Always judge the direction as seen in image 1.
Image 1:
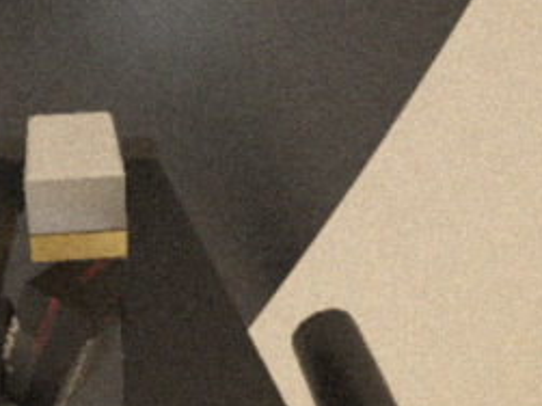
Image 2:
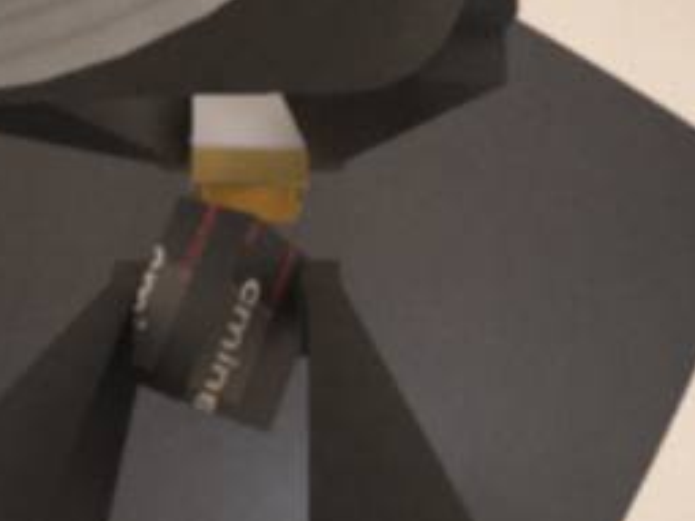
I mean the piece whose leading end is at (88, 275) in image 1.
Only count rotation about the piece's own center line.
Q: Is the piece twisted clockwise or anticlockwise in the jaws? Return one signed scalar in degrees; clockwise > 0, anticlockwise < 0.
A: 25.9
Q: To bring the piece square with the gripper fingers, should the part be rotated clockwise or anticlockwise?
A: anticlockwise
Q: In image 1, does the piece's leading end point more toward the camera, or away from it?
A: toward
